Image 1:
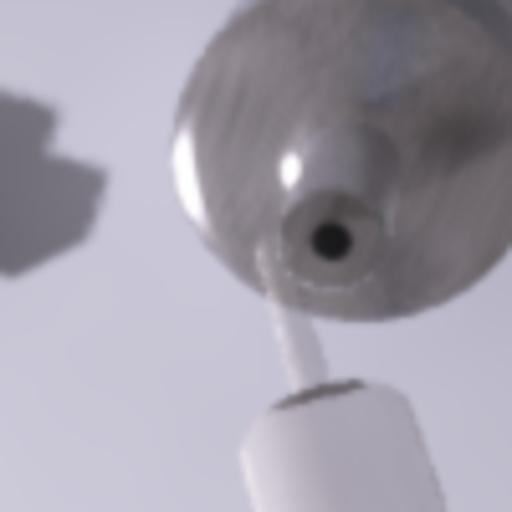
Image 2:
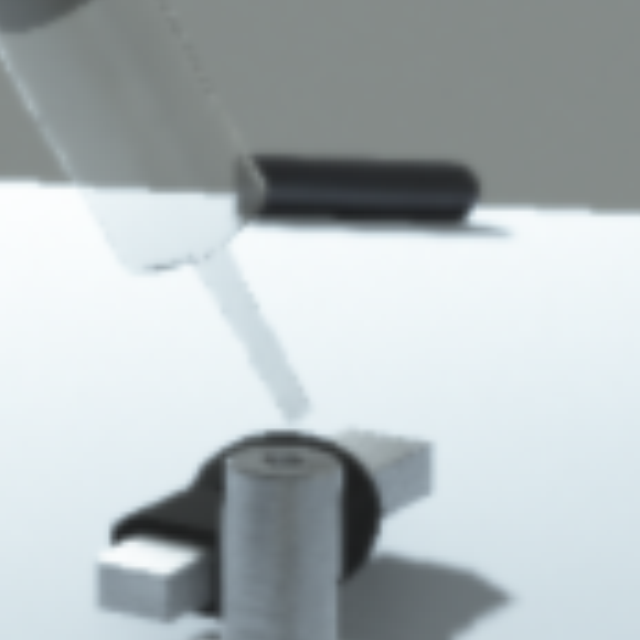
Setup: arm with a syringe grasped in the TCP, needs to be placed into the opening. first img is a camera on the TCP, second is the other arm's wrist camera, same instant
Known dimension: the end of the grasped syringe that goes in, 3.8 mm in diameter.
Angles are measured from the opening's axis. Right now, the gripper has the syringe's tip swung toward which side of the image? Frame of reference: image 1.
Left

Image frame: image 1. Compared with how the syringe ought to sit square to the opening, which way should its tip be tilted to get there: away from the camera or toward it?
Away from the camera

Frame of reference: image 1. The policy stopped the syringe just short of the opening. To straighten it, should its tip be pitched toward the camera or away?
Its tip should be pitched away from the camera.

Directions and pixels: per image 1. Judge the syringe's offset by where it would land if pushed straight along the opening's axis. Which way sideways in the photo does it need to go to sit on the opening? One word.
right

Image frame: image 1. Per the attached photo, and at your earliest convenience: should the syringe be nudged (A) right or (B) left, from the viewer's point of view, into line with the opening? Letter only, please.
A

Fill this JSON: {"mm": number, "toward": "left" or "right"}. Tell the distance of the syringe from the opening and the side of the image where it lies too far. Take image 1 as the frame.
{"mm": 5.4, "toward": "left"}
